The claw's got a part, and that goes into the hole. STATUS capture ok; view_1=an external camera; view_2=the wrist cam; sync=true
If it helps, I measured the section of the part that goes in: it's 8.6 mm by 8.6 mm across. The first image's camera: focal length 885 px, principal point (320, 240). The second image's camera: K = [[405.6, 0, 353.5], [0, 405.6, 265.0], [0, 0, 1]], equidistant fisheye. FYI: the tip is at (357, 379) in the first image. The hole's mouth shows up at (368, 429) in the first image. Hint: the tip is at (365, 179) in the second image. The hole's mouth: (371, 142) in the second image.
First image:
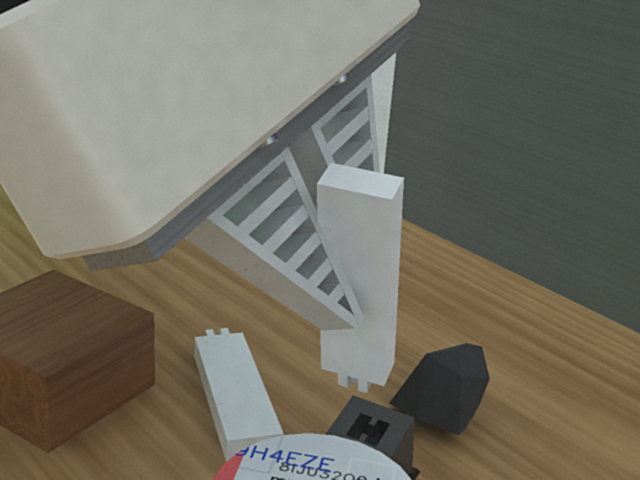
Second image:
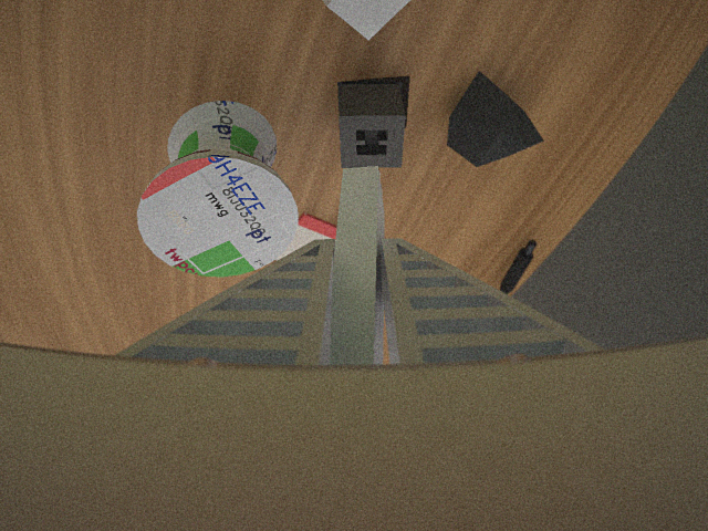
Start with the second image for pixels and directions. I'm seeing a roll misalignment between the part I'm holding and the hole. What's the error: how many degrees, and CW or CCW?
7° CCW
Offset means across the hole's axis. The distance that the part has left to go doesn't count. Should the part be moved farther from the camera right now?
Yes
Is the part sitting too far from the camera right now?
No
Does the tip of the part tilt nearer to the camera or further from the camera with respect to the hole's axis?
Nearer
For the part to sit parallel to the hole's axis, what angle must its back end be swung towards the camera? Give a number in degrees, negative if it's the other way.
2
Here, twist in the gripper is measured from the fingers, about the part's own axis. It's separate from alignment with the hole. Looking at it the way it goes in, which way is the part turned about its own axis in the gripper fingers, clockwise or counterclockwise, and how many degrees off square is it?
8° counterclockwise
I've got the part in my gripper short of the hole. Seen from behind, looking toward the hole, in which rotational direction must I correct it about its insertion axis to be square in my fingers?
Clockwise
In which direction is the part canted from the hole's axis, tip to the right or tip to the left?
Right
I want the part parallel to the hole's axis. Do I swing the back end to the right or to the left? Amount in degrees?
Right, 3 degrees
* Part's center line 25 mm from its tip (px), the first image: (358, 315)
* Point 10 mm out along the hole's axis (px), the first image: (368, 405)
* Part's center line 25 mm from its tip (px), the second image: (362, 247)
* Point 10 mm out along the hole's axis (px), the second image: (373, 160)
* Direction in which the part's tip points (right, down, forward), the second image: [0.05, -0.81, 0.59]
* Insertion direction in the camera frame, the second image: [0.00, -0.78, 0.63]
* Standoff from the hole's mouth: 21.5 mm
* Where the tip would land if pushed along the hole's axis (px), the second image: (363, 137)
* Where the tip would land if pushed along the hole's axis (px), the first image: (358, 432)
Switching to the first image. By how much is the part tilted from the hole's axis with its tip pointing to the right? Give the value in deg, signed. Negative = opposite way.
-1
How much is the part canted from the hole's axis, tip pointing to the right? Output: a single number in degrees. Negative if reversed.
-1
